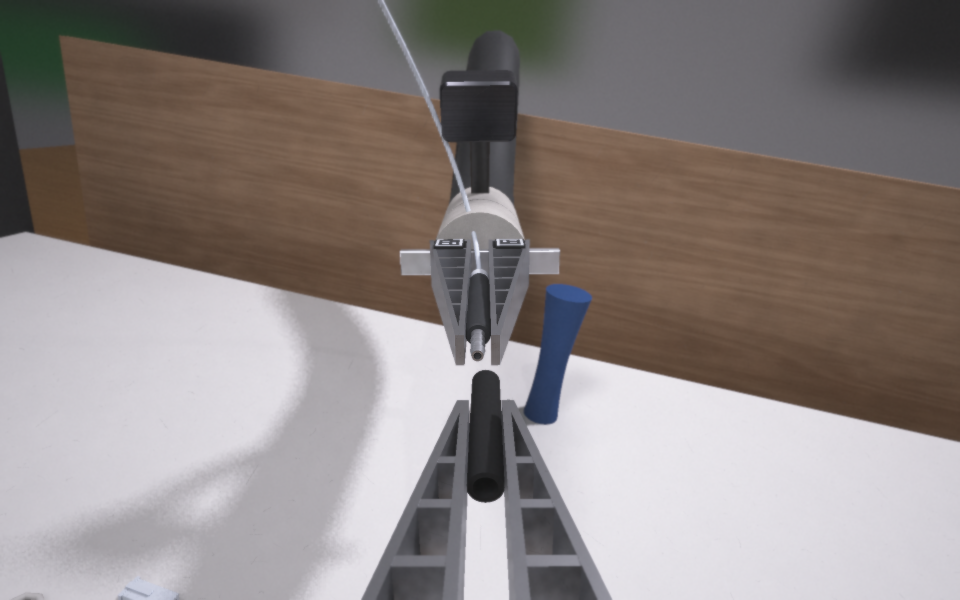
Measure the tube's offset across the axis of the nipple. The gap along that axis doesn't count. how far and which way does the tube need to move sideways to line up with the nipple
3.0 mm left
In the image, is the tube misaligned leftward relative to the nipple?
No
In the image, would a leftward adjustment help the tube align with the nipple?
Yes
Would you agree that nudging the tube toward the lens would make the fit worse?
Yes
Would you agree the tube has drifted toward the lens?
Yes
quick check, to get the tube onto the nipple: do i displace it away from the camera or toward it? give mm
away from the camera, 2.2 mm
